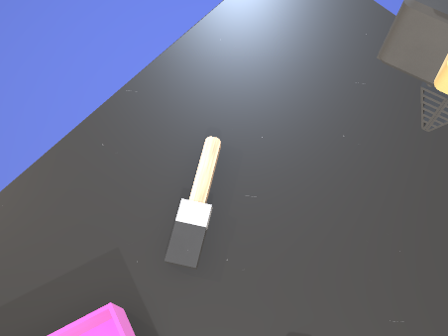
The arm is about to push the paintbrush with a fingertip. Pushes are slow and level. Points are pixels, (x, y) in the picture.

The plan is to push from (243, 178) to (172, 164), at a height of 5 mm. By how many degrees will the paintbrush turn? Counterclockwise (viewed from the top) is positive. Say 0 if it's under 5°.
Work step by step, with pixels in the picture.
In the picture, it goes mostly left.
The center of mass is at (196, 206).
The push's line passes above the center of mass.
Pushing left, above the center of mass, turns it counterclockwise.
Answer: 35
